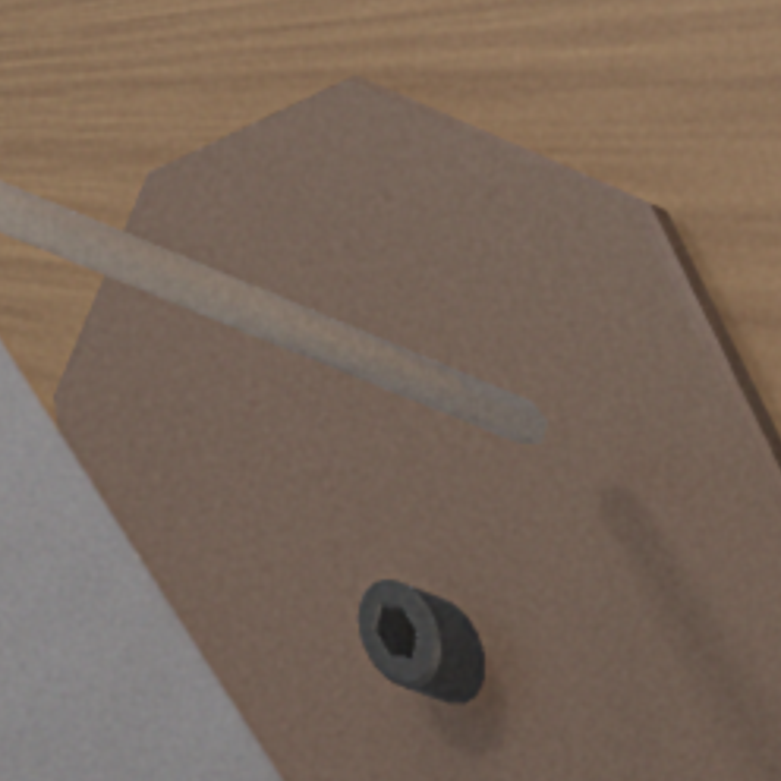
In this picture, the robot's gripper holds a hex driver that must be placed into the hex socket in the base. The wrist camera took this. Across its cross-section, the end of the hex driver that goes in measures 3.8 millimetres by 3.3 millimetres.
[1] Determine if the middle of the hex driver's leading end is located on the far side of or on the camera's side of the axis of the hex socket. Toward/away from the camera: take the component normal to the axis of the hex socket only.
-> Camera's side

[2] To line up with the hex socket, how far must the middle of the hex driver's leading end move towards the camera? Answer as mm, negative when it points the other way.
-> -12

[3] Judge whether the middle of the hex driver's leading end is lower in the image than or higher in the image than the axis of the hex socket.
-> Higher
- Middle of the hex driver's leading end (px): (528, 423)
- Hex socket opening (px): (394, 631)
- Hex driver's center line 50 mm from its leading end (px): (64, 232)
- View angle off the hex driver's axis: 37°
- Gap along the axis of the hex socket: 1 mm
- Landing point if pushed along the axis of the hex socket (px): (537, 427)
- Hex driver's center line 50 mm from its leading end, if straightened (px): (64, 232)
